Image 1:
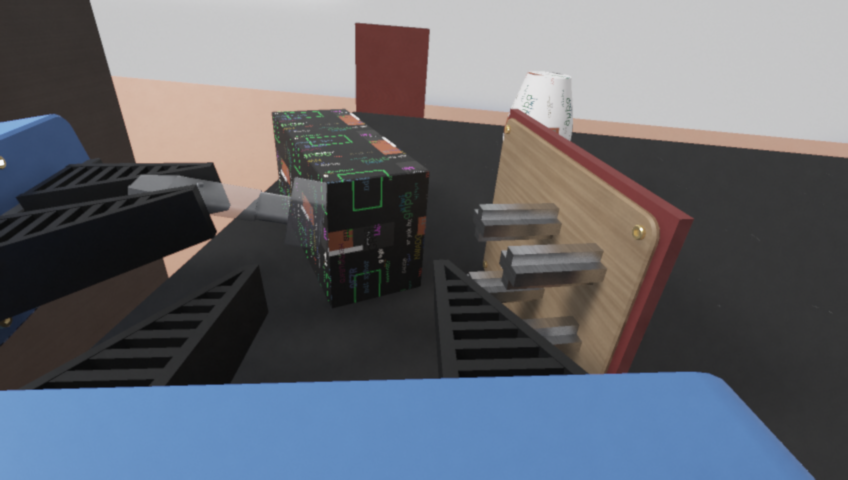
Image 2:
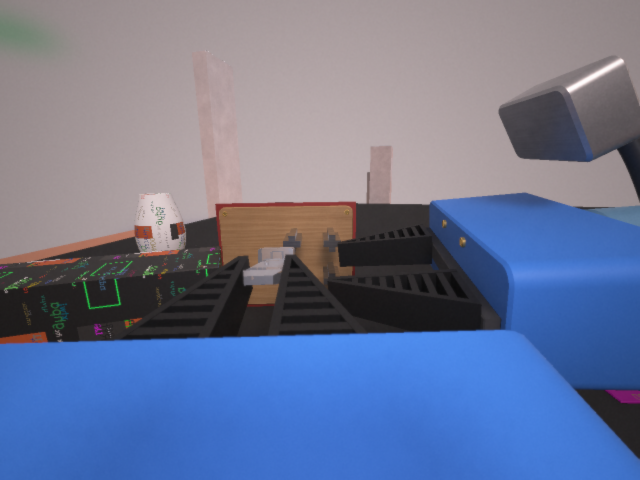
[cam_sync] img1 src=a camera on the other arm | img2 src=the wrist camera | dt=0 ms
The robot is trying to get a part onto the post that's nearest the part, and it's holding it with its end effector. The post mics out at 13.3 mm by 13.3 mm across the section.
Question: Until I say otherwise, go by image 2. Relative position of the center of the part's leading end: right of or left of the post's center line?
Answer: left

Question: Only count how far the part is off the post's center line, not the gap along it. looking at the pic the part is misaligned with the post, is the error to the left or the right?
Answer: to the left

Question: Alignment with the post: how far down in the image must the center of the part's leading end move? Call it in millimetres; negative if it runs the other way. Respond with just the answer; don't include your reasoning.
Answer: 3.1

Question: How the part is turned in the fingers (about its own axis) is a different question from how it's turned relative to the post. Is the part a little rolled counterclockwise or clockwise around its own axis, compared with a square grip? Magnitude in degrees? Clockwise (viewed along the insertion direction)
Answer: 0°

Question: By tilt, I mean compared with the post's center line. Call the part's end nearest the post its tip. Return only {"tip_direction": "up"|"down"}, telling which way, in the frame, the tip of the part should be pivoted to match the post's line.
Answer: {"tip_direction": "up"}
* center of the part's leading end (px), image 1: (322, 215)
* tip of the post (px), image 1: (478, 223)
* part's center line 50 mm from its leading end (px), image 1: (164, 190)
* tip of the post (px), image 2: (291, 244)
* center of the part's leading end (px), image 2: (278, 263)
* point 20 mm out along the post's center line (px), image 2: (289, 251)
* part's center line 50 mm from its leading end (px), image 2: (262, 276)
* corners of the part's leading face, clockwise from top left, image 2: (261, 247), (294, 246), (295, 279), (262, 280)
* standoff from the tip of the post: 57.5 mm
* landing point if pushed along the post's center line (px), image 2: (287, 240)
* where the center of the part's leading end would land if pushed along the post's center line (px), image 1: (477, 212)

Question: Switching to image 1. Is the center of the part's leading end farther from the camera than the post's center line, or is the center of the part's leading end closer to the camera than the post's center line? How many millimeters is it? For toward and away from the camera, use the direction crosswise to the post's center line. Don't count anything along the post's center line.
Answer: farther, 1.1 mm
